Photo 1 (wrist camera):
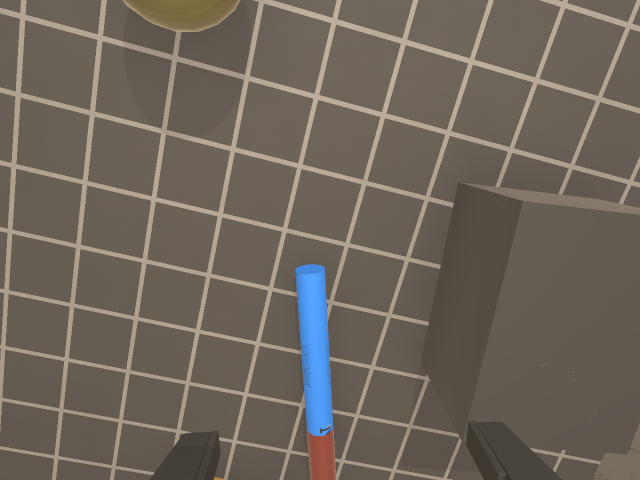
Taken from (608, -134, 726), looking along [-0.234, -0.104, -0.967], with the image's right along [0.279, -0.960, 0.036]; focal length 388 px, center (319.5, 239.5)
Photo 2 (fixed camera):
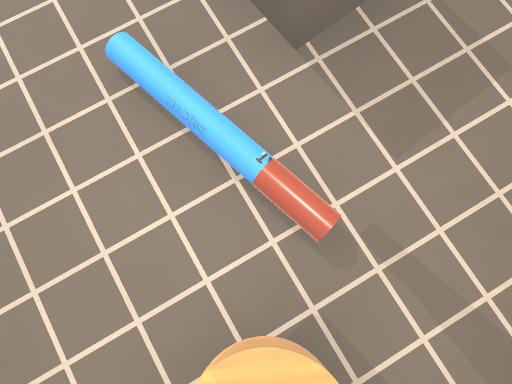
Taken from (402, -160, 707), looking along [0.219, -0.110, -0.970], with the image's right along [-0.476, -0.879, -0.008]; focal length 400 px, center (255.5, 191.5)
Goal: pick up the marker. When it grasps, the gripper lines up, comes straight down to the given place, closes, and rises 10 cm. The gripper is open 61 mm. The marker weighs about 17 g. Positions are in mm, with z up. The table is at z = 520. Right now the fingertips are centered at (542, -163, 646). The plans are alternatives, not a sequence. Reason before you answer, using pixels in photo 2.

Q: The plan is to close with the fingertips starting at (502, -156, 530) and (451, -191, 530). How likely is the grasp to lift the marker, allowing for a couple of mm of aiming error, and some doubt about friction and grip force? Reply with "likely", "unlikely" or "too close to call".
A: Open fingertips: (154, 108) and (266, 164)
Their height above the table: 10 mm
Way in: a finger hits the marker at (264, 166).
Answer: unlikely

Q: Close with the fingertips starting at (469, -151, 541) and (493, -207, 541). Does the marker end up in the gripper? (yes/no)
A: Open fingertips: (168, 164) and (255, 66)
Their height above the table: 21 mm
Way in: clear.
Between the pads: nothing. They close 4 mm short of it.
Answer: no

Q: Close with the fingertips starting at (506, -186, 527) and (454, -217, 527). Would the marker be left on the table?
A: Open fingertips: (204, 78) and (311, 136)
Their height above the table: 7 mm
Way in: clear.
Between the pads: nothing. They close 5 mm to the side of it.
Answer: Yes
